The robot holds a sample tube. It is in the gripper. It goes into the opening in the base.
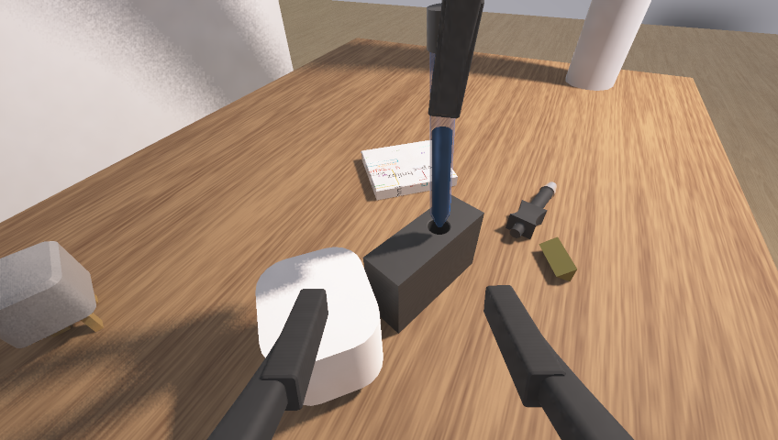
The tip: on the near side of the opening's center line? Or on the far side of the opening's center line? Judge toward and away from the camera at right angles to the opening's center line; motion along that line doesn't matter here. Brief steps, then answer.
Tip at (439, 225), opening at (438, 226)
Gap along the axis ≈ 5.8 mm
Pushed straight in, it lands at (438, 233)
Its miss has a component of 7.4 px to the near side
Scale that way ≈ 1.29 px/mm
Offset = 7.4 / 1.29 = 5.7 mm
=> near side

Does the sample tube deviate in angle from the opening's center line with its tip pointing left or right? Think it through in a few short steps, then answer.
Tip at (439, 225)
50 mm back along its center line: (441, 140)
If it were straight, that would be at (449, 140)
The difference has a component of 7.6 px left
At about 2.4 px/mm, that's 7.6 / 2.4 = 3.2 mm
Its back end leans asin(3.2 / 50) = 4° that way, so its tip points right
=> right

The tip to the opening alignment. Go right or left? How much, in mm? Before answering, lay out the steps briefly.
Tip at (439, 225), opening at (438, 226)
Gap along the axis ≈ 5.8 mm
Pushed straight in, it lands at (438, 233)
Its miss has a component of 0.9 px right
Scale that way ≈ 1.86 px/mm
Offset = 0.9 / 1.86 = 0.5 mm
=> 0.5 mm left

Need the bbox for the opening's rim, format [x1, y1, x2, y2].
[427, 218, 449, 233]

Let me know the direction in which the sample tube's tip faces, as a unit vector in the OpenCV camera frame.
[0.09, 0.73, 0.68]

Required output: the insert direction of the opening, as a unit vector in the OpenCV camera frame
[0.02, 0.73, 0.69]
